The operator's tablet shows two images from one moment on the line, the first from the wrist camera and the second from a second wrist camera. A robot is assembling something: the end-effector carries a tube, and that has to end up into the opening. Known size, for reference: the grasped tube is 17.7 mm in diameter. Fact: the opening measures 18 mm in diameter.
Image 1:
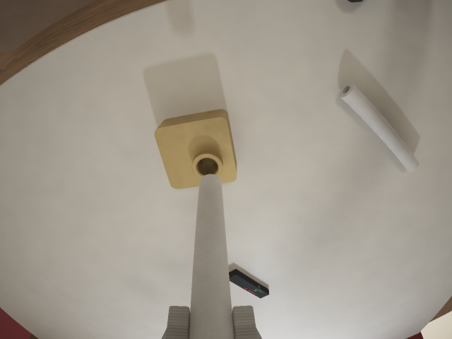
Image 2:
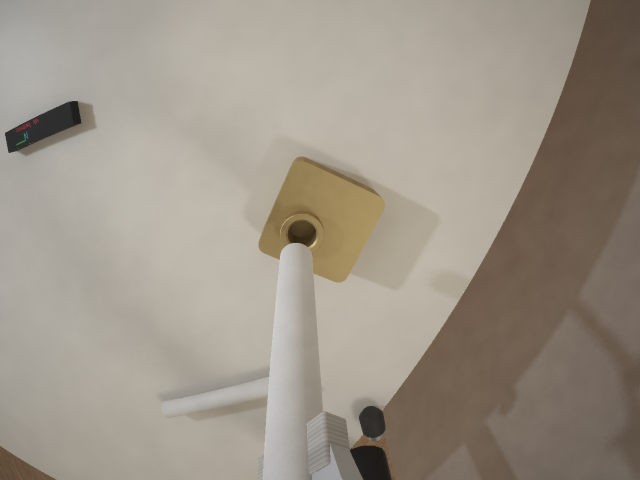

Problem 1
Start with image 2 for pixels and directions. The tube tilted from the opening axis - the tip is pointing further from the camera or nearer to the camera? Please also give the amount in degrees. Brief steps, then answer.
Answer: If it were straight, the tube would be seen about 23° from end-on
It's seen about 29° from end-on
Its tail end leans 29 - 23 = 6° further from the camera, so its tip points nearer to the camera
Final answer: nearer, 6°

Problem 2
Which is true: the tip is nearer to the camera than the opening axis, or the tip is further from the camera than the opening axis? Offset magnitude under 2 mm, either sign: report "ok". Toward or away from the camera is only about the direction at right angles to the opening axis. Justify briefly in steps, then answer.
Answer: Image 2: tip at (296, 257), opening at (302, 235)
Image 1: tip at (210, 184), opening at (207, 167)
Let g be the gap along the axis, d the offset away from image 2's camera, and s the offset to the right in image 2
s ≈ -3.2 mm
In image 2 it looks 12.0 mm out along the axis: 0.33 g + 0.94 d + 0.02 s = 12.0
In image 1 it looks 12.0 mm out along the axis: 0.5 g - 0.61 d - 0.61 s = 12.0
Solving: g = 25.0 mm, d = 4.0 mm
Final answer: further

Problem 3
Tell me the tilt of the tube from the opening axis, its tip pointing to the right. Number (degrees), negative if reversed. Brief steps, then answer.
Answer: Tip at (296, 257)
50 mm back along its center line: (295, 313)
If it were straight, that would be at (294, 303)
The difference has a component of 0.7 px to the right
At about 2.36 px/mm, that's 0.7 / 2.36 = 0.3 mm
Its tail end leans asin(0.3 / 50) = 0° that way
Final answer: 0

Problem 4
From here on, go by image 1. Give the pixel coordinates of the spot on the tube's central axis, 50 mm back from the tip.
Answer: (210, 224)

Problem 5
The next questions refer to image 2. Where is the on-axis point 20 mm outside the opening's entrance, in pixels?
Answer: (302, 247)

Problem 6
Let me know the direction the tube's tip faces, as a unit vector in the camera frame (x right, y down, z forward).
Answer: [-0.05, -0.44, 0.90]

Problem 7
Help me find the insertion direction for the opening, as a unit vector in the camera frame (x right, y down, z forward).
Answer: [-0.05, -0.35, 0.94]

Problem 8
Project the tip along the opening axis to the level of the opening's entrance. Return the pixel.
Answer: (296, 241)

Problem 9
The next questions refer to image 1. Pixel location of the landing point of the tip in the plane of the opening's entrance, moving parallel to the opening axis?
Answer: (213, 168)
